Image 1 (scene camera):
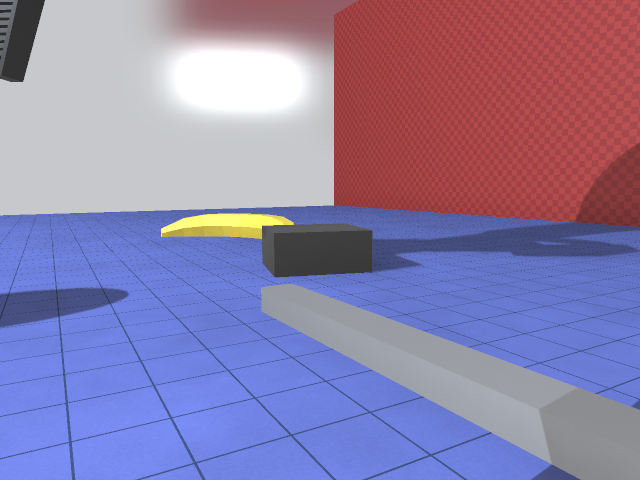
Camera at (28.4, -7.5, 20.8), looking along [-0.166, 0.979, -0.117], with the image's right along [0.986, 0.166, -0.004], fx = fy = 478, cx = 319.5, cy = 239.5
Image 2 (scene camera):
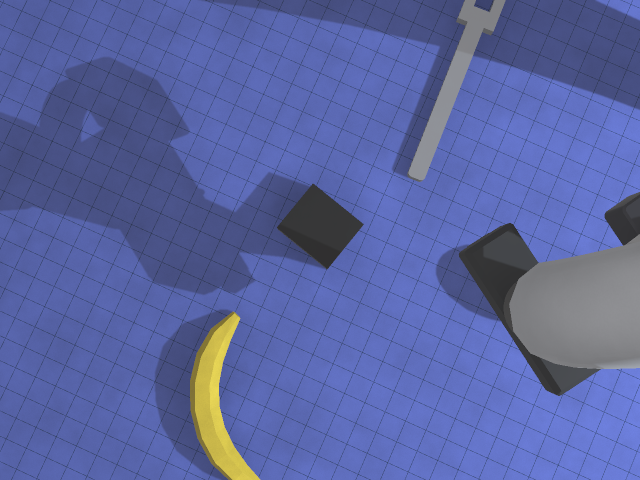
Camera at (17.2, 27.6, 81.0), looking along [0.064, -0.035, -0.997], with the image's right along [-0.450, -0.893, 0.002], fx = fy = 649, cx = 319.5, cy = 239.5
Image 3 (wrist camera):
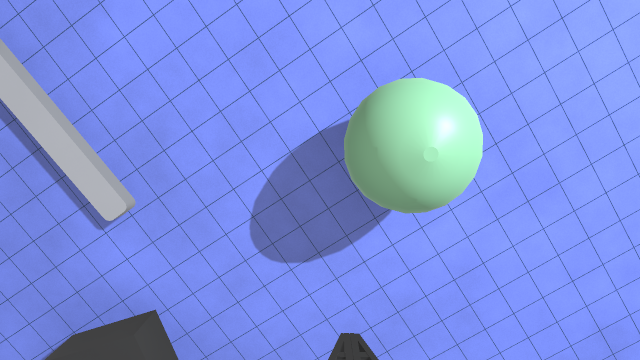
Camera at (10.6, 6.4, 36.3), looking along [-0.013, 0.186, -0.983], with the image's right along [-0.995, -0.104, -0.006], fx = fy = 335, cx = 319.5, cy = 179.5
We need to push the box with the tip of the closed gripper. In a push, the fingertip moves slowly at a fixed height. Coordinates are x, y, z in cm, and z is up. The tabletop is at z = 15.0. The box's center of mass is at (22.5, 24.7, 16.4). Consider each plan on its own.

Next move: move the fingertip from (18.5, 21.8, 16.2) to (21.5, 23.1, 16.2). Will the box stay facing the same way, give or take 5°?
No.

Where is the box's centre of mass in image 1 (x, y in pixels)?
(313, 247)

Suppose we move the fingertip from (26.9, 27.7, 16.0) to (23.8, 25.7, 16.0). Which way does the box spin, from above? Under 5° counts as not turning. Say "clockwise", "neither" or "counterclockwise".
neither

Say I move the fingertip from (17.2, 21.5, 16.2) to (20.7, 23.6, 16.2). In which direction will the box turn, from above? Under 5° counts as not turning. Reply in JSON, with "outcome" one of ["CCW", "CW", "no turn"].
{"outcome": "no turn"}
